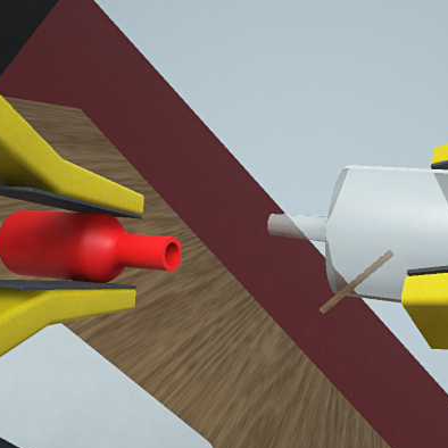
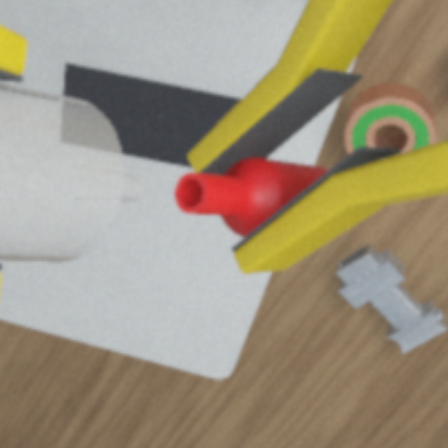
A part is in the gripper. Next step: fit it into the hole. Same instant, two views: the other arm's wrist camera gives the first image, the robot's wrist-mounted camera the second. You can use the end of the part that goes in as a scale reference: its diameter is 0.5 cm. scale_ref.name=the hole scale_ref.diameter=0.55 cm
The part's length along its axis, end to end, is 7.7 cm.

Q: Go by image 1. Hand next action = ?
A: Swing the part's rear end 2° toward the top of the picture, pivoting on its tip. Move the part 7.8 mm toward the bottom of the picture and 9.7 mm further from the camera. Then slide it straight in.
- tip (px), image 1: (271, 224)
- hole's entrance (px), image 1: (172, 254)
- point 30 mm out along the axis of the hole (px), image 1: (291, 263)
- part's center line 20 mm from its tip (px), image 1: (371, 233)
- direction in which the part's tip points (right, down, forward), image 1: [-0.94, -0.11, 0.32]
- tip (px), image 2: (135, 188)
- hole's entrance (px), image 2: (191, 193)
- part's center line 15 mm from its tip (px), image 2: (62, 180)
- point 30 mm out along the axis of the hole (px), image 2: (73, 184)
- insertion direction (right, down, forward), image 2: [0.49, 0.04, 0.87]
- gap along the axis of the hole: 29.0 mm
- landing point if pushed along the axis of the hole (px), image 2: (243, 197)
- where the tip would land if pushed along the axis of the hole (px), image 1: (147, 217)
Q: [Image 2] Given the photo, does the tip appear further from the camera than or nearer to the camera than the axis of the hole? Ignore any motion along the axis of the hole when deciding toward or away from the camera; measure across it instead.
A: nearer
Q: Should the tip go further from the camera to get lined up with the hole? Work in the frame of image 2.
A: yes
